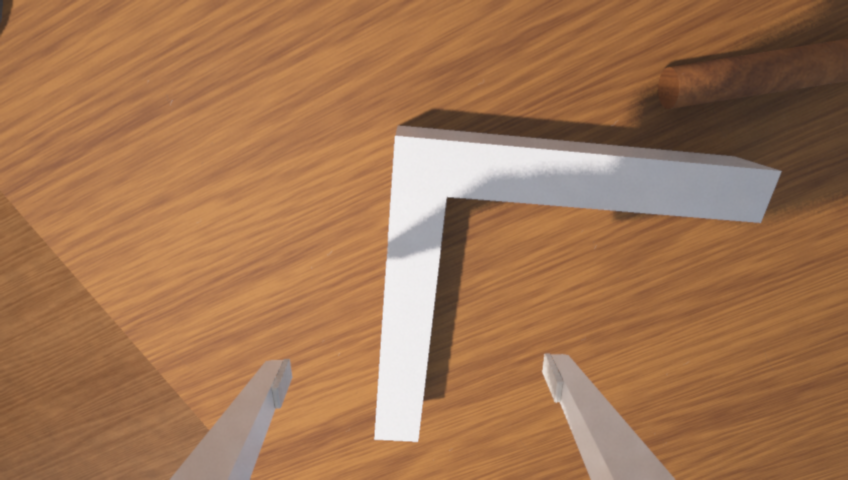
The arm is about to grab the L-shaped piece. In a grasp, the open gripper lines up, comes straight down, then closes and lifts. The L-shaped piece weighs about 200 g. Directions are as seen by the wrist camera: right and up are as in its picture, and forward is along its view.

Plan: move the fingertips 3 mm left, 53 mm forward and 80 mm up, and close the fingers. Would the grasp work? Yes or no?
No

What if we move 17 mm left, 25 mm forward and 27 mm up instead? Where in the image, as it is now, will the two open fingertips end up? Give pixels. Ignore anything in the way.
(266, 280) and (482, 276)

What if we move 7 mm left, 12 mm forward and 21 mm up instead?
(283, 299) and (516, 295)

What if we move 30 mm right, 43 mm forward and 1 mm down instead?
(391, 341) and (585, 337)
